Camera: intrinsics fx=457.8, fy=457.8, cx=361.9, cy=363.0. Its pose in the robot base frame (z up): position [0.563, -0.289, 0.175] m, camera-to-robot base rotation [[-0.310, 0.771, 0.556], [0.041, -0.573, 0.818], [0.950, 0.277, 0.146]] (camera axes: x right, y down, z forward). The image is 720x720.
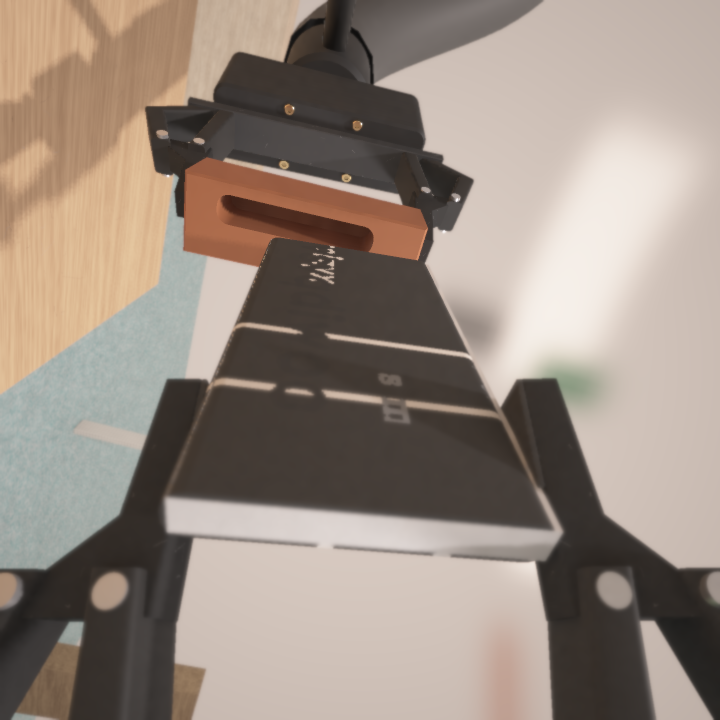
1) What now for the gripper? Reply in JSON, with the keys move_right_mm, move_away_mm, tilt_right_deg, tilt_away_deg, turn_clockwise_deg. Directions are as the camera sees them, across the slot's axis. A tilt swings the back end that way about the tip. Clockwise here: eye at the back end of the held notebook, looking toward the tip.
{"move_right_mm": -21.2, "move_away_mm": -2.4, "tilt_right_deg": -2, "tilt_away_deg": 2, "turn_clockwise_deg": 3}

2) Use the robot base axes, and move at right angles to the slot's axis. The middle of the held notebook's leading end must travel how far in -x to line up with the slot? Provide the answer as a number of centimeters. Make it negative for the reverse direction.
+0.1

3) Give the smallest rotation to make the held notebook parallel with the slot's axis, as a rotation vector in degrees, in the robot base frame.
[2, 0, 2]

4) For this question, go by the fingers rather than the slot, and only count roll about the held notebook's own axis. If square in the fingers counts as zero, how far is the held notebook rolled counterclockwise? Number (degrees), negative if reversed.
-10

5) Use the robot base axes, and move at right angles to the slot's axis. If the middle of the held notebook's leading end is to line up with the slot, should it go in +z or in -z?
-z

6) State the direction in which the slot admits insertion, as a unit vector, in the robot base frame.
[0.05, 1.00, -0.03]
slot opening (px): [296, 225]
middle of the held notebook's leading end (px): [348, 261]
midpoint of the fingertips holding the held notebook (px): [361, 393]
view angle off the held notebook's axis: 19°
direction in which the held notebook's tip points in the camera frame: [-0.05, -0.52, 0.85]
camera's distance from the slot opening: 18.0 cm
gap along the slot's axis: 1.6 cm
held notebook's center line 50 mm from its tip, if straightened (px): [344, 328]
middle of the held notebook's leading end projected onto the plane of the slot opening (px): [349, 246]
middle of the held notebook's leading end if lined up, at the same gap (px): [290, 239]
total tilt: 3°
